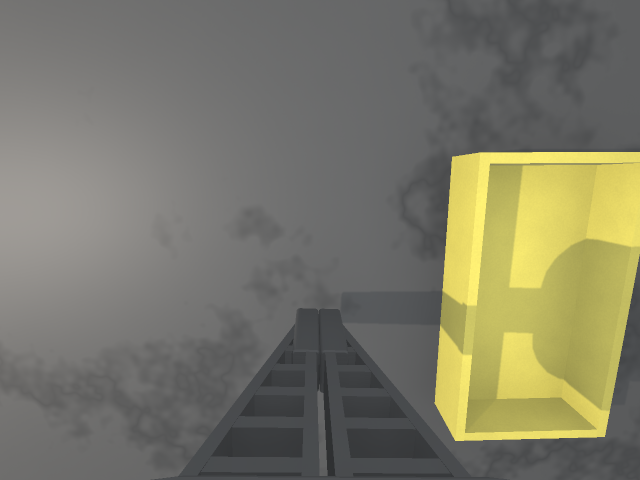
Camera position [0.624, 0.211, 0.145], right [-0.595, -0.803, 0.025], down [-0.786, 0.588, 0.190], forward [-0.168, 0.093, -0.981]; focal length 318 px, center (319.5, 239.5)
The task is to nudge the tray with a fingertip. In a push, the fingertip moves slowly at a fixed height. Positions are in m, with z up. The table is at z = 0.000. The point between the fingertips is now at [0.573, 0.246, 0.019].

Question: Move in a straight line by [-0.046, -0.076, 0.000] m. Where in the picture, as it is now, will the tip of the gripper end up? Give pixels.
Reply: [524, 305]

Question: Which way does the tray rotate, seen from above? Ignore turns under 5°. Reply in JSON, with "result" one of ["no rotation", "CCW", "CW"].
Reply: {"result": "no rotation"}
